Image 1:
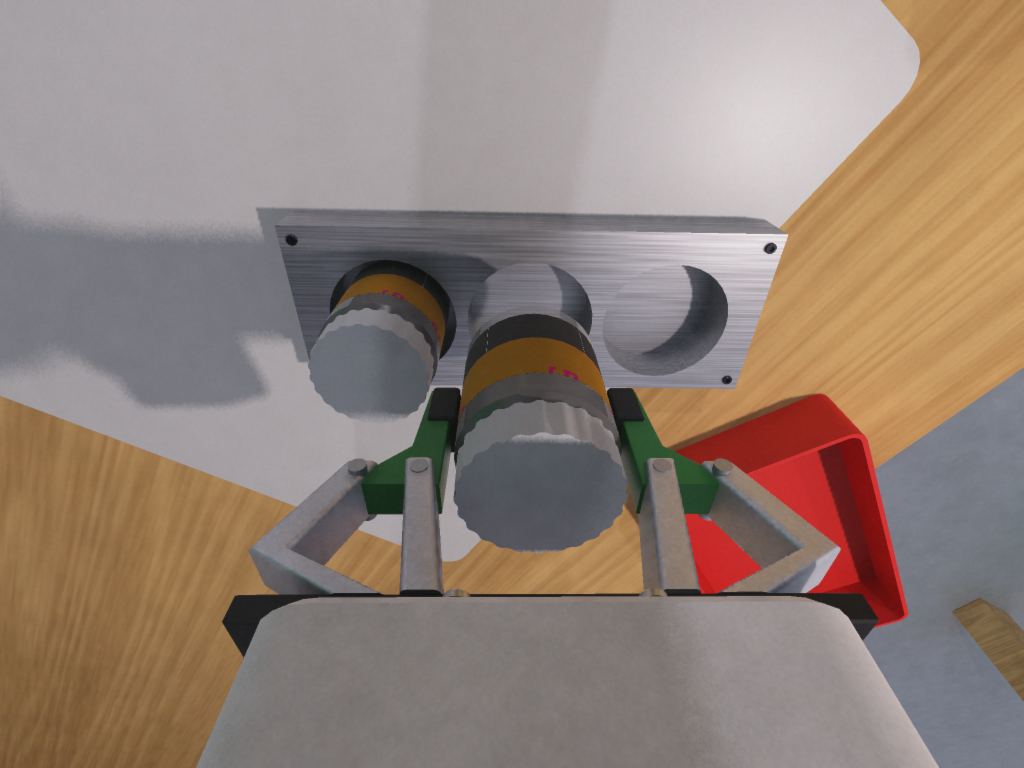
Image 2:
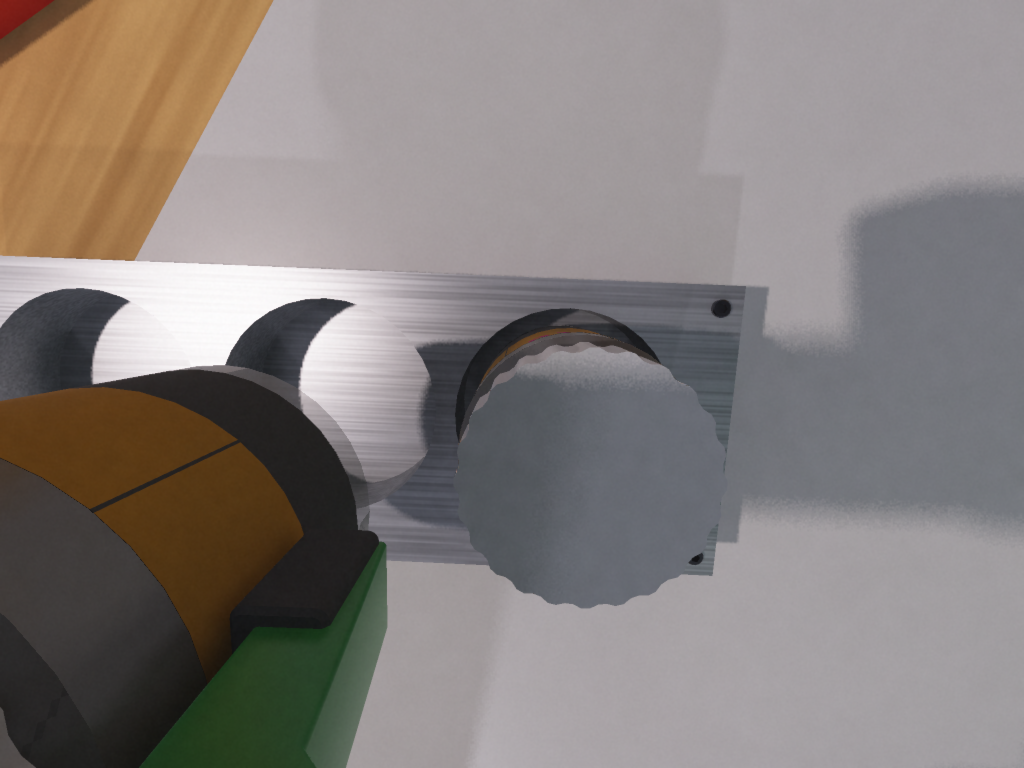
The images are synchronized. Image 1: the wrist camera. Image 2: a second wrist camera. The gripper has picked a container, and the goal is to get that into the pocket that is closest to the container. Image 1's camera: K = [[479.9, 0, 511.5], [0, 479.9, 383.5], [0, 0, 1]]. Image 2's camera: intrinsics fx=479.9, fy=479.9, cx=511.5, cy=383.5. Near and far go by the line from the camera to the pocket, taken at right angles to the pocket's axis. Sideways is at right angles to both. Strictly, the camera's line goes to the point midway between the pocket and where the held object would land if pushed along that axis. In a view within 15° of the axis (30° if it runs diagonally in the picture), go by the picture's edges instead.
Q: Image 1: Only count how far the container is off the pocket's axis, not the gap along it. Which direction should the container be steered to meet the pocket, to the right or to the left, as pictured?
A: It should be steered to the right.
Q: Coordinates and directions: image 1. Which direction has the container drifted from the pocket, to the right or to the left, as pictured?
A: It has drifted to the left.
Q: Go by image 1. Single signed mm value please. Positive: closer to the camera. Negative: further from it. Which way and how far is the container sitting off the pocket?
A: 6.4
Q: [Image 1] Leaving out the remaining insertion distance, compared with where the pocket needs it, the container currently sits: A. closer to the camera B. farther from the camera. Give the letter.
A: A
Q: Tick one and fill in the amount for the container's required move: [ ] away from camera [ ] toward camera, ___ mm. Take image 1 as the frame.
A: Away from camera, 6.4 mm
